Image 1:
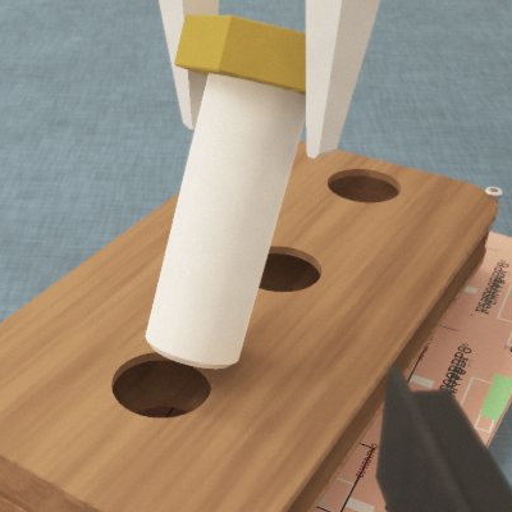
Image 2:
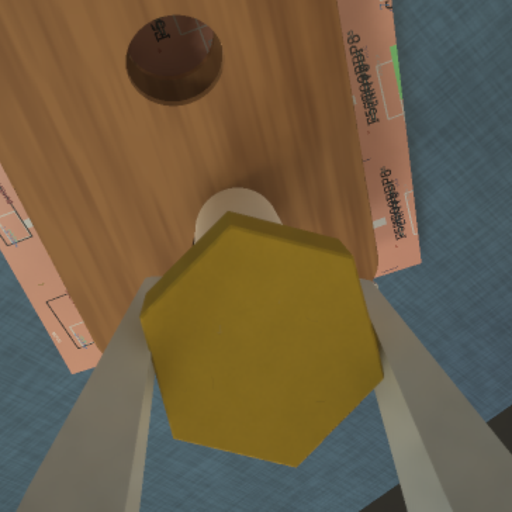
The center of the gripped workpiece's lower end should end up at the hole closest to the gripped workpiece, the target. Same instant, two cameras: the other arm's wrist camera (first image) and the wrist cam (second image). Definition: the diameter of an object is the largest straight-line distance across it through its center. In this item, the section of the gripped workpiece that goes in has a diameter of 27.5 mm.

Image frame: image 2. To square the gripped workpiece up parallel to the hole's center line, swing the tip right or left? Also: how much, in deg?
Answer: 1° left

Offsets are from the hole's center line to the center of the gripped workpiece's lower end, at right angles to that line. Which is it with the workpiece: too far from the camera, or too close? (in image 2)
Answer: Too close to the camera, 10.6 mm.

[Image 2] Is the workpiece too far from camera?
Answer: No

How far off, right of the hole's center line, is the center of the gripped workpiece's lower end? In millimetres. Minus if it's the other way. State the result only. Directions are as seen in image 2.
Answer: 2.7

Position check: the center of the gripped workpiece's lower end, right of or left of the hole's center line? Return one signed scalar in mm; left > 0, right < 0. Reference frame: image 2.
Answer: -2.7

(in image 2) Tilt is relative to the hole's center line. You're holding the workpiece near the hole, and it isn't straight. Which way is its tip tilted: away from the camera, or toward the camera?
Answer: away

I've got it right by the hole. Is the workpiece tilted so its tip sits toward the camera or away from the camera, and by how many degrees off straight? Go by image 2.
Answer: Tip away from the camera, 26°

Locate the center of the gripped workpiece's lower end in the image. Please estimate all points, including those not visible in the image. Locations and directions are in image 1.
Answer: (190, 353)

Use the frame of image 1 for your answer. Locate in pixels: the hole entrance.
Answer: (161, 383)

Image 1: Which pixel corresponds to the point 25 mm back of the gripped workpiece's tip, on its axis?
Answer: (212, 270)

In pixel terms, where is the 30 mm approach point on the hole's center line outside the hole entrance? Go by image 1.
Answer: (160, 297)

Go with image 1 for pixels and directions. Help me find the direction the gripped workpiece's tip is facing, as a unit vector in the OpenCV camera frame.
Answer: [-0.22, 0.93, 0.28]

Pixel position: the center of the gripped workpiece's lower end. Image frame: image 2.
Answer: (237, 227)

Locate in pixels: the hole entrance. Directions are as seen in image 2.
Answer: (233, 243)

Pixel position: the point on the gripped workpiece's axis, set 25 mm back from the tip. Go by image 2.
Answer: (241, 249)

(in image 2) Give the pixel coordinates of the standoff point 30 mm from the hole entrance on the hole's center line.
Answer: (250, 309)

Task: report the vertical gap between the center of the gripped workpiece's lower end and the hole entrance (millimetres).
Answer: 5.2

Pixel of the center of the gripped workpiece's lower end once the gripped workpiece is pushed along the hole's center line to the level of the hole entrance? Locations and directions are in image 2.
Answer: (234, 218)

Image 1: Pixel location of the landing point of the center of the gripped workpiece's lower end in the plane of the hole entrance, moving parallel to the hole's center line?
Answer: (190, 367)
